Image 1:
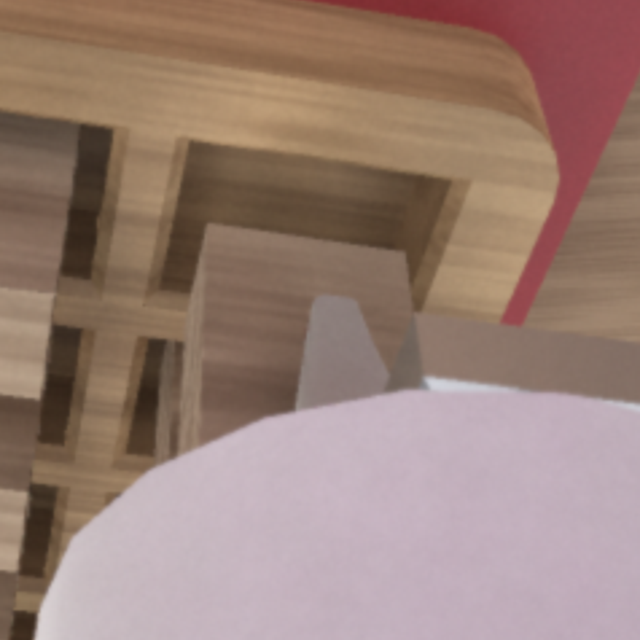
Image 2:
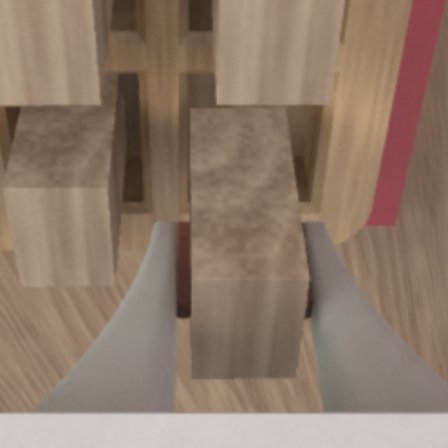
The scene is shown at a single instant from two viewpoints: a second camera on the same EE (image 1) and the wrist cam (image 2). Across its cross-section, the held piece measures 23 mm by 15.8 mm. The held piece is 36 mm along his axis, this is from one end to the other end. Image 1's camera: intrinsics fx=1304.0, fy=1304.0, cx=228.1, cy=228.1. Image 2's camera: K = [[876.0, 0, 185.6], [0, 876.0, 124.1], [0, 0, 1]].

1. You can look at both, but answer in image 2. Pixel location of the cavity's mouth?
(254, 147)
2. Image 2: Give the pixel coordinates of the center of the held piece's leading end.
(235, 159)
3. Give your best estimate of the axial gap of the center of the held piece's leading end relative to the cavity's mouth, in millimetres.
3.5
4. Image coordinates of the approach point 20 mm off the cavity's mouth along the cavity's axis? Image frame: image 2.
(261, 231)
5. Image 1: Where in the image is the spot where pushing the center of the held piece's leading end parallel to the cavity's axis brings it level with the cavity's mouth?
(291, 267)
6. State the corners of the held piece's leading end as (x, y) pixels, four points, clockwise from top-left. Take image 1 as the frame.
(207, 222), (405, 251), (370, 346), (185, 320)
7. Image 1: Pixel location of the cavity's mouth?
(300, 245)
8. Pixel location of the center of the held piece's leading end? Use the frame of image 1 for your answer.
(292, 287)
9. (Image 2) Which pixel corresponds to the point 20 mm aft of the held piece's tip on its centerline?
(241, 245)
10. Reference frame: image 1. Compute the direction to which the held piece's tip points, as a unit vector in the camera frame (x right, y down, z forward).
[0.01, -0.65, 0.76]
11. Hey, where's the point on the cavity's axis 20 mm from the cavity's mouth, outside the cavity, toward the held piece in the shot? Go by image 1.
(307, 370)
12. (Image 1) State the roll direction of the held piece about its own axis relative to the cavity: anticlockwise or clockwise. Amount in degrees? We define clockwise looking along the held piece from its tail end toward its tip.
0 degrees
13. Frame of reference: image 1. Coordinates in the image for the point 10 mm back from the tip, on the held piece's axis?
(294, 348)
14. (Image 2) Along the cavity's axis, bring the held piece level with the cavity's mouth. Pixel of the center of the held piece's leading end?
(234, 146)
